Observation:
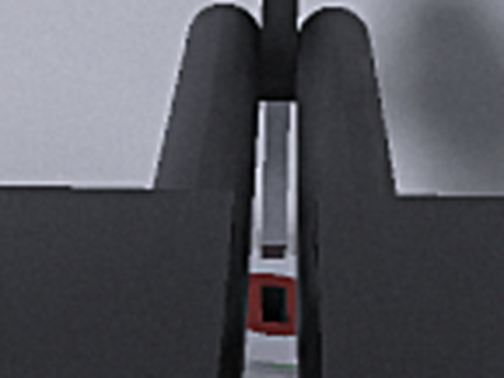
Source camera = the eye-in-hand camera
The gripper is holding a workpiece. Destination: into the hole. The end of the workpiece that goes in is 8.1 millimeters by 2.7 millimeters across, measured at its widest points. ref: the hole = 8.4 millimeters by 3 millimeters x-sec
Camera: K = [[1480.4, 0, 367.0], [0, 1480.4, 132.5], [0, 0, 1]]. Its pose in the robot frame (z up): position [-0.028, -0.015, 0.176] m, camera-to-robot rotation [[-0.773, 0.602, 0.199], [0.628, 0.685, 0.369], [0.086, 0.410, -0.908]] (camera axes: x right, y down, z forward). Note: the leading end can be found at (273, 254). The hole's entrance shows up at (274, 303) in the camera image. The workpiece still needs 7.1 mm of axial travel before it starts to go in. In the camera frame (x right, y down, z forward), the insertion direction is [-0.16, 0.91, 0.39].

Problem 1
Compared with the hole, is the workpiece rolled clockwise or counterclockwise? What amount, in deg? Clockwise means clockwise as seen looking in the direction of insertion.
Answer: Clockwise, 3°

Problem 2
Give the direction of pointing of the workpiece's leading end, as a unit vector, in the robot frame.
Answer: [0.67, 0.74, 0.07]
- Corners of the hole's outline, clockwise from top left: (260, 284), (285, 287), (288, 324), (262, 321)

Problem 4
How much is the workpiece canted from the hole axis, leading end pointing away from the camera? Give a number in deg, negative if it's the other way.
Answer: -3

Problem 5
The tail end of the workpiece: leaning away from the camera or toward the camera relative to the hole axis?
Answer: Away
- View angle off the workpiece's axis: 65°
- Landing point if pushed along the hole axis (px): (265, 307)

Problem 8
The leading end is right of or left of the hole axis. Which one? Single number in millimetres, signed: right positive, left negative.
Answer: -1.0

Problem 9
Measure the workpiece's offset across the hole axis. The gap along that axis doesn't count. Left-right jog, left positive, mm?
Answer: -1.0 mm

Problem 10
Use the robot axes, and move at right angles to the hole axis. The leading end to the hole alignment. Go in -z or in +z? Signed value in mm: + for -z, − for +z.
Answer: +1.0

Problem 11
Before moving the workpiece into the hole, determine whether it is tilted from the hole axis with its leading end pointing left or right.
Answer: Right

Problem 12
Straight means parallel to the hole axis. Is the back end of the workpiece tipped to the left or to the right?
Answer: left
